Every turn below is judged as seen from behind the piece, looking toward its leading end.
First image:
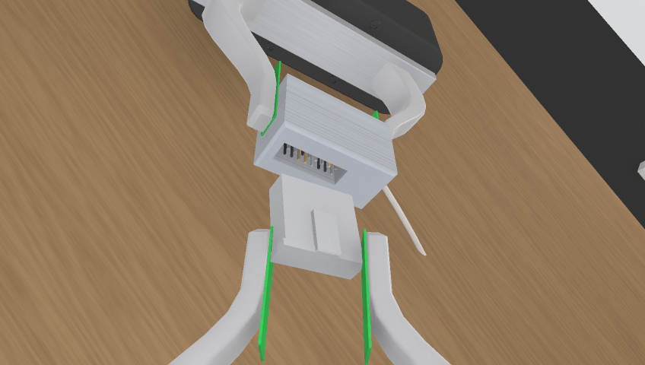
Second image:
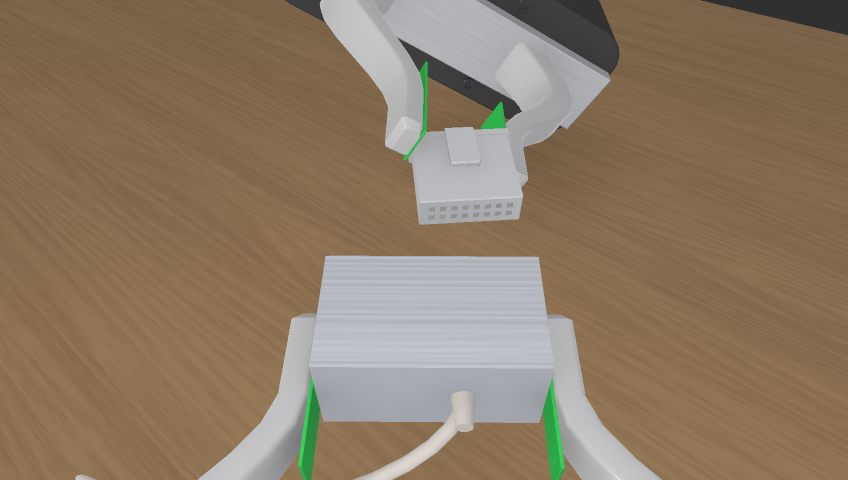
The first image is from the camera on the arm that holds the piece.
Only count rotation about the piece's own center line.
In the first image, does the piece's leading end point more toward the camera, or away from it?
away

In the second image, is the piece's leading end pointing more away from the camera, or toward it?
toward

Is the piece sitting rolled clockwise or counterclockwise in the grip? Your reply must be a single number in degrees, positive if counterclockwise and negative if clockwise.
-30
